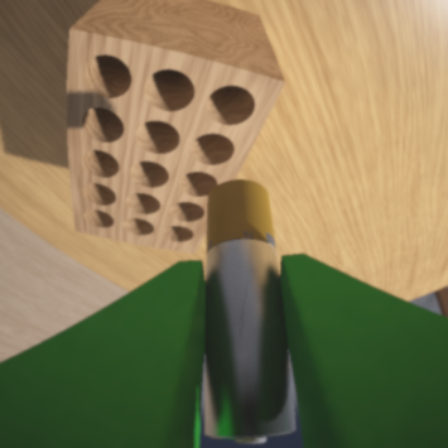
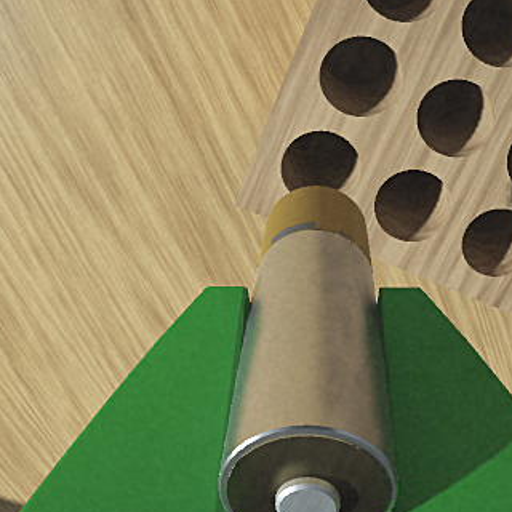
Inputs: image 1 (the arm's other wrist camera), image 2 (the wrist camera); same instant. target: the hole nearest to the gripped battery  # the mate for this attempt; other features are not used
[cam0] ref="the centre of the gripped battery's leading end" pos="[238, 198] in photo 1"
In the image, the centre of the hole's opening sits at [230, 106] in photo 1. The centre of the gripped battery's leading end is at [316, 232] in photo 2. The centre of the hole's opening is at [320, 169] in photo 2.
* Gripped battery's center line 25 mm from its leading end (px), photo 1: [244, 301]
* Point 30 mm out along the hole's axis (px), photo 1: [236, 179]
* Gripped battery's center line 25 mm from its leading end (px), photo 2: [313, 326]
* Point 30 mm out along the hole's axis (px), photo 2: [316, 230]
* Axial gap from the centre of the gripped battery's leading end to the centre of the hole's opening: 34.5 mm
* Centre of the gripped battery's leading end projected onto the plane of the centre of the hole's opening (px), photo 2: [320, 160]
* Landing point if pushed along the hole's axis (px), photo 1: [231, 110]
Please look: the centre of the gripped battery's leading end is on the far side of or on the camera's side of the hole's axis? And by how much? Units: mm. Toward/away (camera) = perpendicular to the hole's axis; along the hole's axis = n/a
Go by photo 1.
1.6 mm to the far side
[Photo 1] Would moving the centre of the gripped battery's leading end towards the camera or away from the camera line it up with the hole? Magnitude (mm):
1.6 mm towards
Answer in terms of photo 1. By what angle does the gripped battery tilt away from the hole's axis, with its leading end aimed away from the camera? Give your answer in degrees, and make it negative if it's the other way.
1.0
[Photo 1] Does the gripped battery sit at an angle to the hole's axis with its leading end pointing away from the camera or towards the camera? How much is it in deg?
1.0° away
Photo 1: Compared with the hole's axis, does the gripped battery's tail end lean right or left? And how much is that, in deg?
0.7° left
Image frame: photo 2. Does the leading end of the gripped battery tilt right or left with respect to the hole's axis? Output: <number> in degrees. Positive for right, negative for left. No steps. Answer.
-0.8
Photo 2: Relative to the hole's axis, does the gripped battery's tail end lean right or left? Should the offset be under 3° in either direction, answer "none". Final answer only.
none
